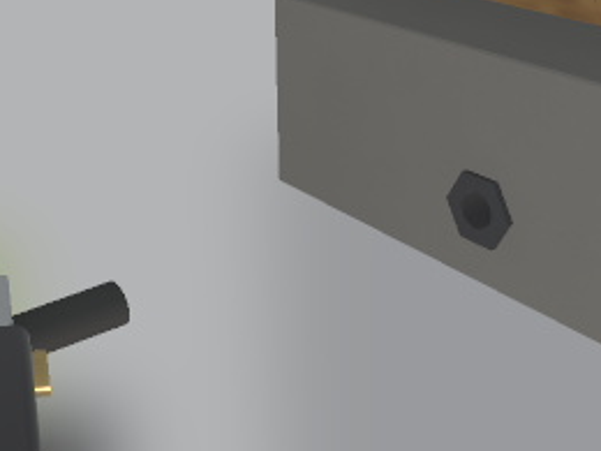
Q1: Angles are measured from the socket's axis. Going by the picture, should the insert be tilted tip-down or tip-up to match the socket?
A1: tip-down
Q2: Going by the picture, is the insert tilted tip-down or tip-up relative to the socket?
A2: tip-up
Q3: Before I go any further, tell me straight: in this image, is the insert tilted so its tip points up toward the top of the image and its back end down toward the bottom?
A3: Yes
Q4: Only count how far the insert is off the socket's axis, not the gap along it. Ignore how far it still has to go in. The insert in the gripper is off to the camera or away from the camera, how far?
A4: To the camera, 11 mm.
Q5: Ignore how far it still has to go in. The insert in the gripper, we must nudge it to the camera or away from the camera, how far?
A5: Away from the camera, 11 mm.
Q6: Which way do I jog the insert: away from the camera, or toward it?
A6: away
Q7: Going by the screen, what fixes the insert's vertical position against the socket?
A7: Bring it lower
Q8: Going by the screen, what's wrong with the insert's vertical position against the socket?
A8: It's high
